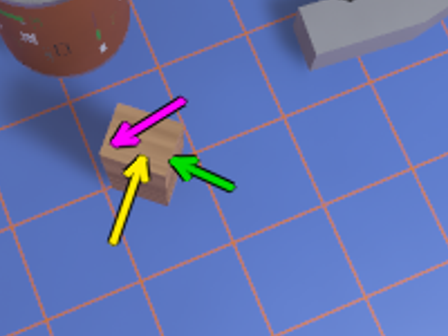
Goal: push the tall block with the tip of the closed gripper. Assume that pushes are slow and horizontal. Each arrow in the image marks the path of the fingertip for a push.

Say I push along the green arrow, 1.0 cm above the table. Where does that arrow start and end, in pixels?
From (230, 187) to (174, 161)

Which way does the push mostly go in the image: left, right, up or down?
left

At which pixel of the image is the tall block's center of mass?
(144, 158)

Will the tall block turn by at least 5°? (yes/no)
yes
